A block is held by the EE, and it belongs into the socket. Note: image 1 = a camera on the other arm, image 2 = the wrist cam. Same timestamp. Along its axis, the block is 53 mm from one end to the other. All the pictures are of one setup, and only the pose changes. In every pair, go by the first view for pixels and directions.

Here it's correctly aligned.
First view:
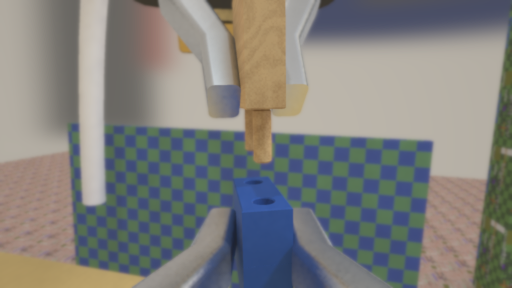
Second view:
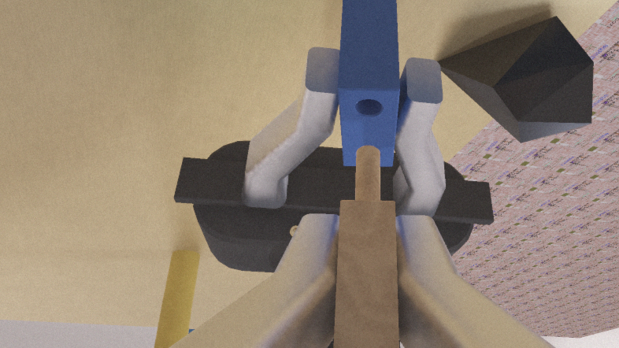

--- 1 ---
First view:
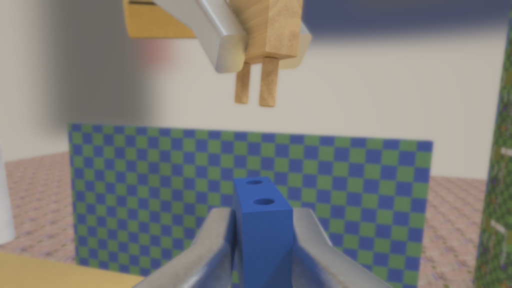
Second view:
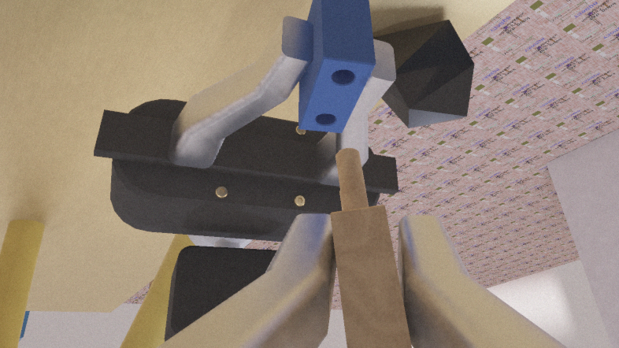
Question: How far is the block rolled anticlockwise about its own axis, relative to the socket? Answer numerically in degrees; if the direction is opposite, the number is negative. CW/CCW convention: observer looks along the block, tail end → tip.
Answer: 16.9

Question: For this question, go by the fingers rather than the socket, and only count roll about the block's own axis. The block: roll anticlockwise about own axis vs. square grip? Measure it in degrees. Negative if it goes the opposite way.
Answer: -0.5

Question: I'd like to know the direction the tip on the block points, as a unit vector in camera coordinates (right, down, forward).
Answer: [-0.08, 0.99, 0.15]
